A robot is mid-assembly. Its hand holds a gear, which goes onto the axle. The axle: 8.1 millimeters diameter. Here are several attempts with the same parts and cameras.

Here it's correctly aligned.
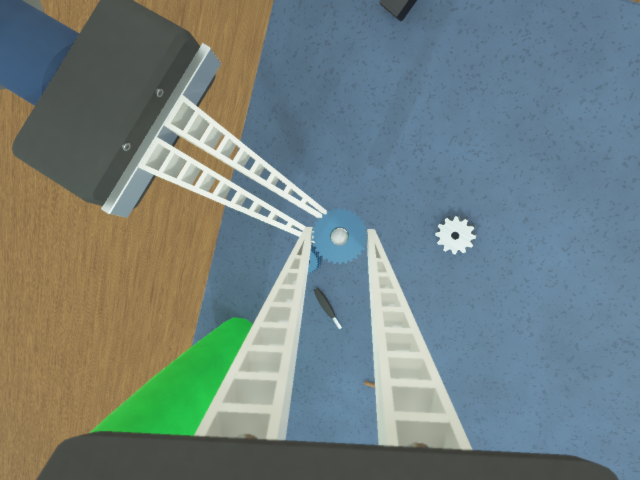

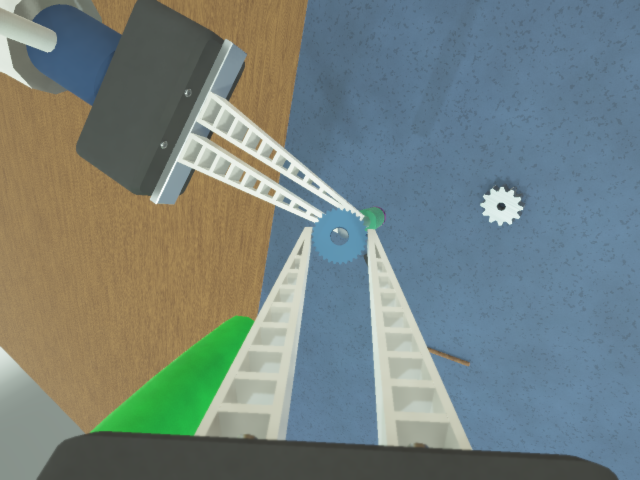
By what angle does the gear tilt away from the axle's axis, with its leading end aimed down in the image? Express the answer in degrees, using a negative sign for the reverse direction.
8
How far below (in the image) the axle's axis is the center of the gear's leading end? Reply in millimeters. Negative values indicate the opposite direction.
2
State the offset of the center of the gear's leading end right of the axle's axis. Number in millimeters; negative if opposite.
0

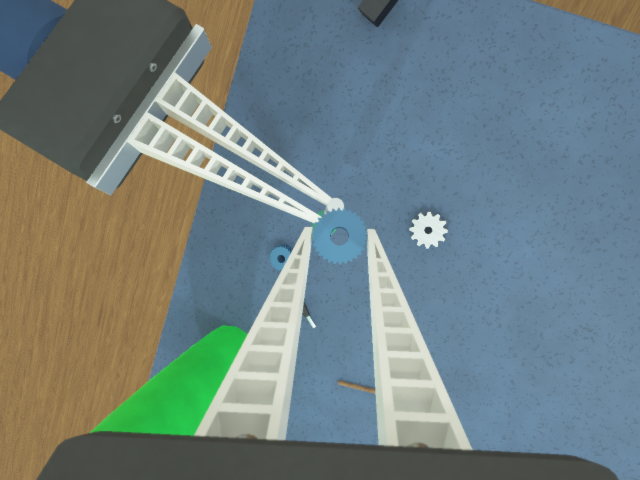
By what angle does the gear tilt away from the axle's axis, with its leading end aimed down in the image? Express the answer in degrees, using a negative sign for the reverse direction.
-4
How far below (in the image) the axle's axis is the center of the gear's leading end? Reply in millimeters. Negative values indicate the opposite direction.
16
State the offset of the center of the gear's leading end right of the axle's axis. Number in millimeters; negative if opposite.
1

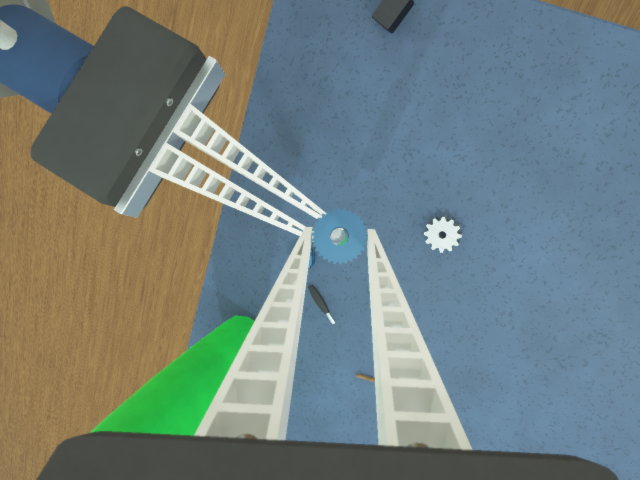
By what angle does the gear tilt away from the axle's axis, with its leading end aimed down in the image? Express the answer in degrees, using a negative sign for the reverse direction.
0
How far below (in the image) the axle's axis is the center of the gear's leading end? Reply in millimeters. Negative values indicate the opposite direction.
1
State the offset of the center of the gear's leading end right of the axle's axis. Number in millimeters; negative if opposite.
1
